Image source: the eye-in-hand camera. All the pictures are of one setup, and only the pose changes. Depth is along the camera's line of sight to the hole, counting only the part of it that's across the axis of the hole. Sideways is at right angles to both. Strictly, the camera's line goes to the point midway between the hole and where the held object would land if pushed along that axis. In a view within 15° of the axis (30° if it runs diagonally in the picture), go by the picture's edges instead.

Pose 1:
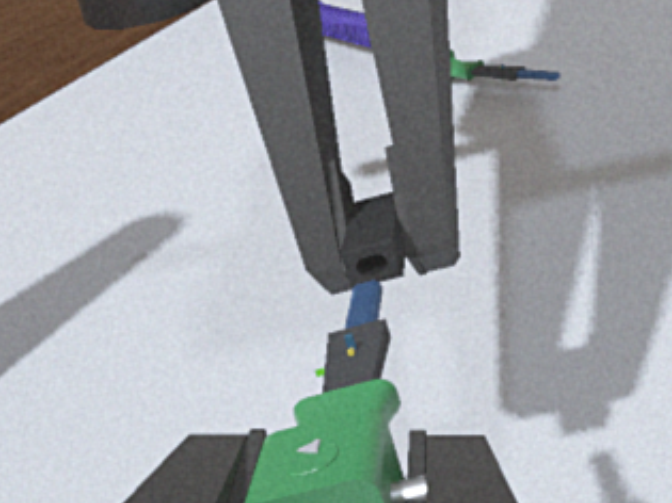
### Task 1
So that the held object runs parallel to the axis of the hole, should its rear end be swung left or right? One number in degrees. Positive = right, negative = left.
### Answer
0
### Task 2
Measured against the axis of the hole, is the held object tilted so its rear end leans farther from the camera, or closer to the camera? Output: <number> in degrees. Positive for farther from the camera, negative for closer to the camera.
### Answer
0
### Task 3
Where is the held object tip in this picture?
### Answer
x=367, y=290
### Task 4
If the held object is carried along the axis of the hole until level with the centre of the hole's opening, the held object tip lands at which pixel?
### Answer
x=372, y=265
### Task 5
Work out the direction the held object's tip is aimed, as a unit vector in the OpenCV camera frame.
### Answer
[0.02, -0.16, 0.99]
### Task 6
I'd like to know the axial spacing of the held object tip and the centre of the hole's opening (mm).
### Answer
8.7 mm

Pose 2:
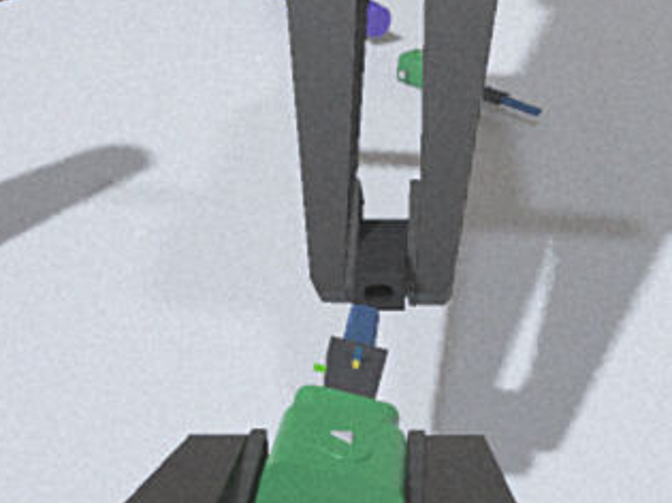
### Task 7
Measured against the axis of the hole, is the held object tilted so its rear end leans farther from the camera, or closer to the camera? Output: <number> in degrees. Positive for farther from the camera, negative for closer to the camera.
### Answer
-6
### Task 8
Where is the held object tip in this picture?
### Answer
x=364, y=314
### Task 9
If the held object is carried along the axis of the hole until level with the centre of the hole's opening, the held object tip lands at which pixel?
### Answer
x=371, y=269
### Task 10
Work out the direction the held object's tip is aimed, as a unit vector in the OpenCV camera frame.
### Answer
[0.01, -0.08, 1.00]
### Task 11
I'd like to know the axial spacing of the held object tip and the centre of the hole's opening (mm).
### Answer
14.3 mm

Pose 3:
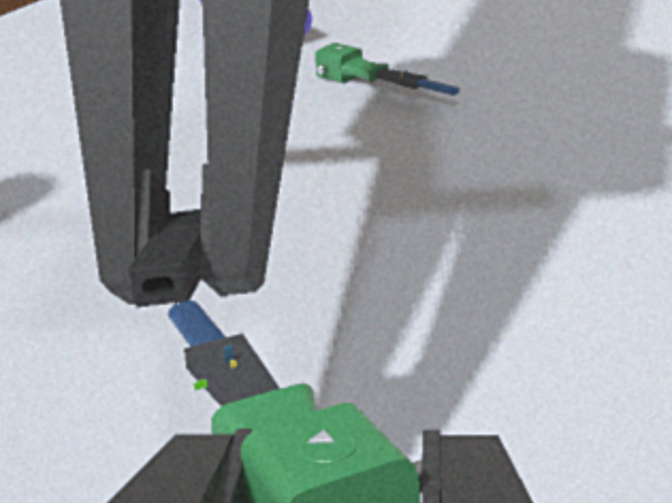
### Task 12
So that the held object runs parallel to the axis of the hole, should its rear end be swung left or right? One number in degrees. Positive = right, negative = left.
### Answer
-22
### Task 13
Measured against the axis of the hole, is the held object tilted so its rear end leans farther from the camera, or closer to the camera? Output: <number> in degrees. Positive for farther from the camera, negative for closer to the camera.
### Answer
-17
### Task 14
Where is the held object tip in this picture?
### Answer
x=183, y=310
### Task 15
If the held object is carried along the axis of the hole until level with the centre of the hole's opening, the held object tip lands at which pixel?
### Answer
x=201, y=278
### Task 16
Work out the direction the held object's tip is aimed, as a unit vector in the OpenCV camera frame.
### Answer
[-0.44, -0.12, 0.89]
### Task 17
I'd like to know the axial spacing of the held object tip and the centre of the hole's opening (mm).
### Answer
10.0 mm
